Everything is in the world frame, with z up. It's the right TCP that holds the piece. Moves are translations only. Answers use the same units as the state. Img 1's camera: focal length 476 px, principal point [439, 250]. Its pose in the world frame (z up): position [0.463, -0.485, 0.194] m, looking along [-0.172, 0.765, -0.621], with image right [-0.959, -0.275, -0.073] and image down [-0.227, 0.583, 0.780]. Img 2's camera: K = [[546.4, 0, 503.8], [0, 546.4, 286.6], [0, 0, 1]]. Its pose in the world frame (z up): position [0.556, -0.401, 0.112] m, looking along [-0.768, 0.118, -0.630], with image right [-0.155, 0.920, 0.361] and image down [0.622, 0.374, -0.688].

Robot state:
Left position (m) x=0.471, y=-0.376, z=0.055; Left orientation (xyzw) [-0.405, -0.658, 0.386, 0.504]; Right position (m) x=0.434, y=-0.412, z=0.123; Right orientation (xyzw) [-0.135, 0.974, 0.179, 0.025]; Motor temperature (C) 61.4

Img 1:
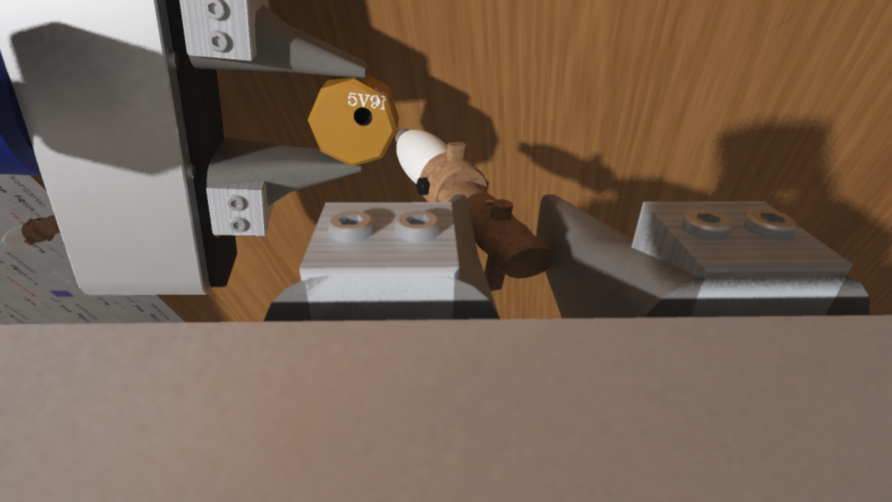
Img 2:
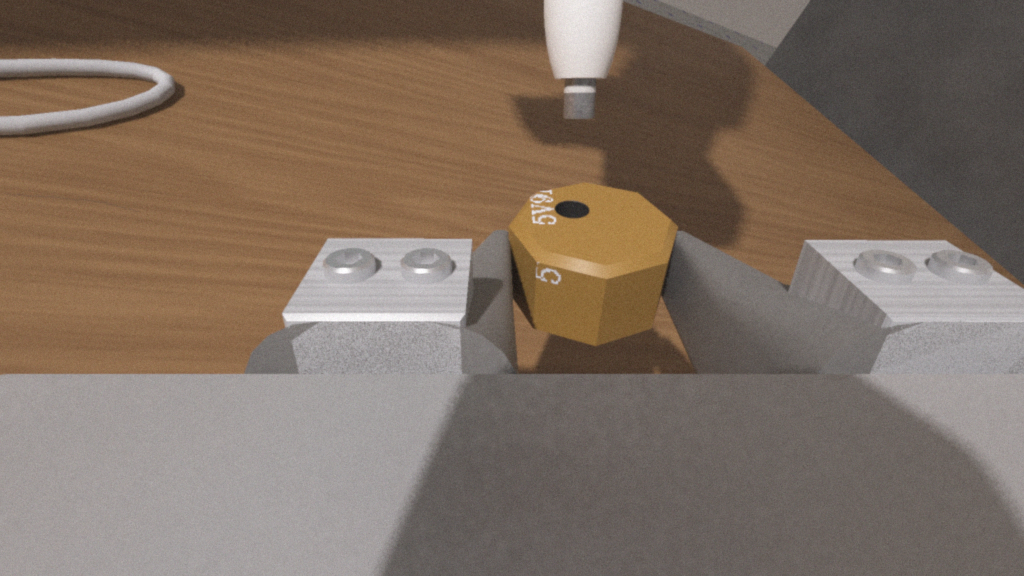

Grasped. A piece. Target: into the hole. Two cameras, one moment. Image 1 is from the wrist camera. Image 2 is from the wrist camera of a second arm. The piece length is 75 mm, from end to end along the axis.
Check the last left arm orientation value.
[-0.405, -0.658, 0.386, 0.504]

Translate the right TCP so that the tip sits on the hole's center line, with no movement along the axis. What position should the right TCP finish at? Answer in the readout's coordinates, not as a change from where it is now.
x=0.448, y=-0.411, z=0.123
